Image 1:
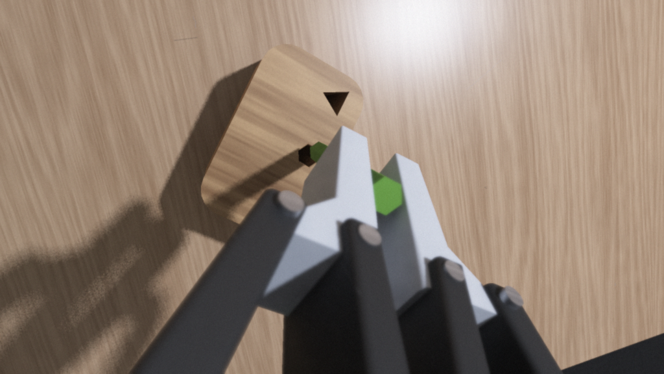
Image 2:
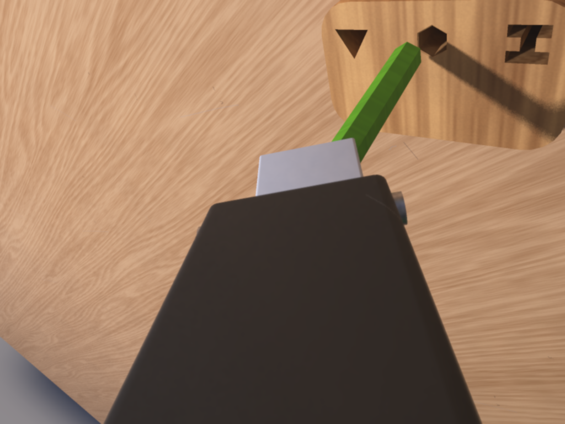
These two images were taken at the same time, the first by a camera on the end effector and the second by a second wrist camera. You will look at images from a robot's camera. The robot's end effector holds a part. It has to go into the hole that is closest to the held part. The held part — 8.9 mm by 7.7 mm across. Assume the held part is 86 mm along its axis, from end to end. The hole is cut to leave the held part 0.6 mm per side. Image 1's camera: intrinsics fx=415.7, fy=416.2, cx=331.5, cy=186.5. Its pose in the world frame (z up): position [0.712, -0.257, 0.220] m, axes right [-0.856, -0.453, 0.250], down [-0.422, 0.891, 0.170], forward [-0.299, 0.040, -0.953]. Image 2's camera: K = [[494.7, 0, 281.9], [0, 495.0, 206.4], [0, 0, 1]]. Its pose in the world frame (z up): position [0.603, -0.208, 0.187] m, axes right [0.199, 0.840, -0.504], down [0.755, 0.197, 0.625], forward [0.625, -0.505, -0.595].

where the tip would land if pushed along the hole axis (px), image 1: (313, 149)
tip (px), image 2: (408, 55)
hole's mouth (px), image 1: (308, 155)
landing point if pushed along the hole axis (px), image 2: (421, 39)
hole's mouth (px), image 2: (432, 42)
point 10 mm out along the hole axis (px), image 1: (313, 158)
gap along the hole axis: 12 mm
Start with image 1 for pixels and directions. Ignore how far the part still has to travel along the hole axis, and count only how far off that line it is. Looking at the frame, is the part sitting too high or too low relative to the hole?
Too high
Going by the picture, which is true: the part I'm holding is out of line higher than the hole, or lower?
higher
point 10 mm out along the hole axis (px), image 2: (421, 56)
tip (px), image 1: (319, 151)
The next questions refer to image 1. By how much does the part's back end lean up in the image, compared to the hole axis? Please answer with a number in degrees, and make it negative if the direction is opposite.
-1
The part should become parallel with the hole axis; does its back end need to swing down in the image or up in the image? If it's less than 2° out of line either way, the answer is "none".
none
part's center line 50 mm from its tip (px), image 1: (347, 170)
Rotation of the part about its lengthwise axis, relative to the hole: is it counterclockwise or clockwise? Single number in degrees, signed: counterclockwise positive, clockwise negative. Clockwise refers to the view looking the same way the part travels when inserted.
2
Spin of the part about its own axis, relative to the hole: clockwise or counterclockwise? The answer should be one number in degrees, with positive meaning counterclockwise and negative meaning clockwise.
2
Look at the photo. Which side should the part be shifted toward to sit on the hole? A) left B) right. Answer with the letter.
A
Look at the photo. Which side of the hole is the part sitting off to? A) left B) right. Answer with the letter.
B
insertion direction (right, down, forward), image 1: [-0.25, -0.17, 0.95]
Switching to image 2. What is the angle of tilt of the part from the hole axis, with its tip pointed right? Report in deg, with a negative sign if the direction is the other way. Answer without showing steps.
-3
